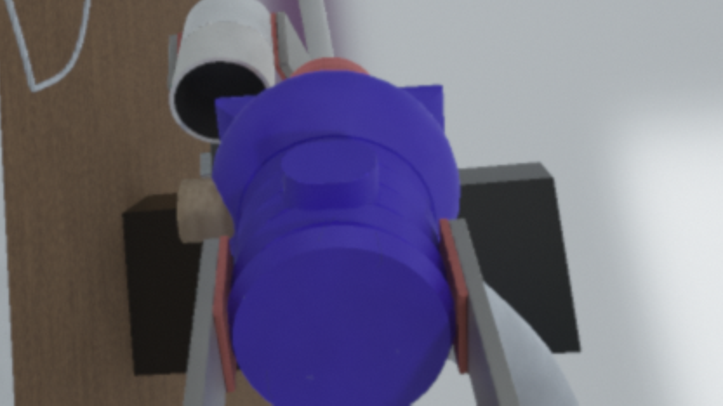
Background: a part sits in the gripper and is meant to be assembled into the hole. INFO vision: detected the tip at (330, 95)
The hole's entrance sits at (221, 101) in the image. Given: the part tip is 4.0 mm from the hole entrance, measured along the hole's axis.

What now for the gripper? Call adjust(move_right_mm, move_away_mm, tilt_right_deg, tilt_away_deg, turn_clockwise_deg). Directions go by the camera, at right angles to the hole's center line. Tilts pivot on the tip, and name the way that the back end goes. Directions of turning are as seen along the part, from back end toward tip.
adjust(-31.9, 5.2, 3, 7, 0)

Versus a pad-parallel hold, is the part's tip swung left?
no
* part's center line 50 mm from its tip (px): (335, 205)
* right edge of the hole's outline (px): (269, 101)
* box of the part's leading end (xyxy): [288, 56, 372, 132]
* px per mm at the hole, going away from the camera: 2.8
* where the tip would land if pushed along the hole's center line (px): (329, 87)
